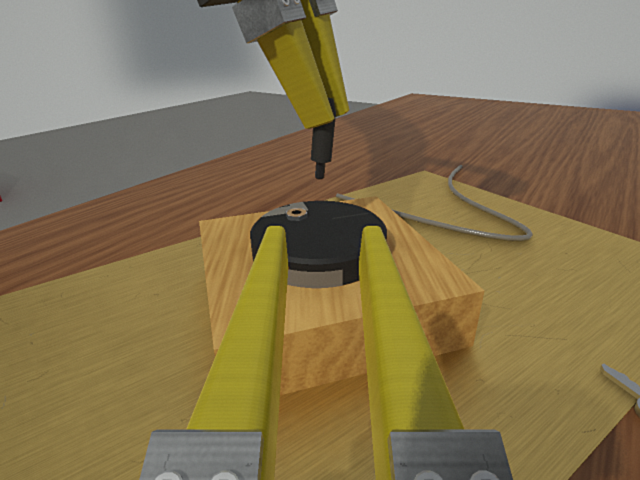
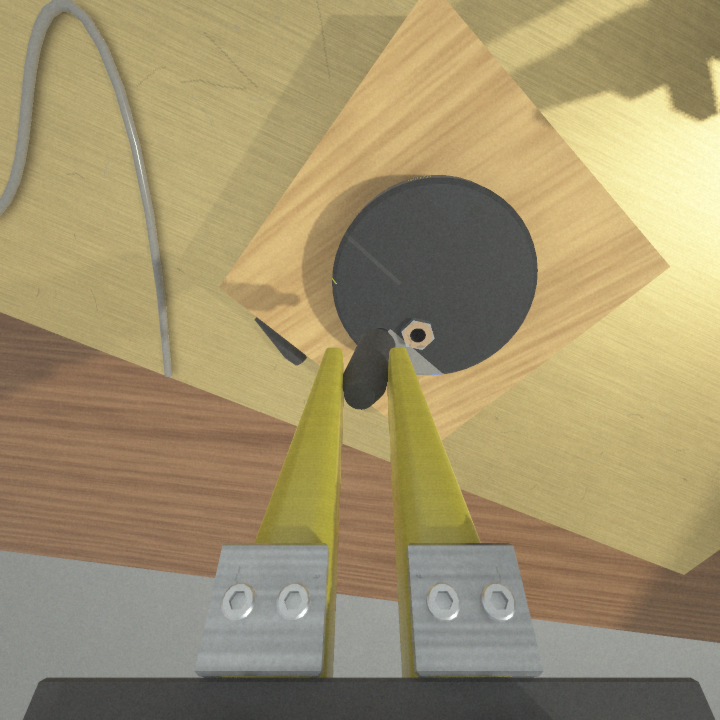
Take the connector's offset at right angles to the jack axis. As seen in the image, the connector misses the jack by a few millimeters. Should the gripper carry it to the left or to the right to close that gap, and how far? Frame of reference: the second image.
To the right, 13.2 mm
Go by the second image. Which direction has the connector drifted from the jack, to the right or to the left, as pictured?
It has drifted to the left.
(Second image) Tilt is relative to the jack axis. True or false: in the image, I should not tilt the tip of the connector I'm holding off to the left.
False
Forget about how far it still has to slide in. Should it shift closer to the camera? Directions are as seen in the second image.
No
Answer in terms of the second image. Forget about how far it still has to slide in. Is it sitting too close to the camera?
Yes
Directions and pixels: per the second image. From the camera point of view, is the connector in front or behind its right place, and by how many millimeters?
In front, 8.0 mm
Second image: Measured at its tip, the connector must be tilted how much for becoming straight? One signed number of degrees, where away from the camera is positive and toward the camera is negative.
-4°
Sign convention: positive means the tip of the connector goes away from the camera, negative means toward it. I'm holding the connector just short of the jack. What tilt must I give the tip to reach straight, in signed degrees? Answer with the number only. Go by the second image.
-4
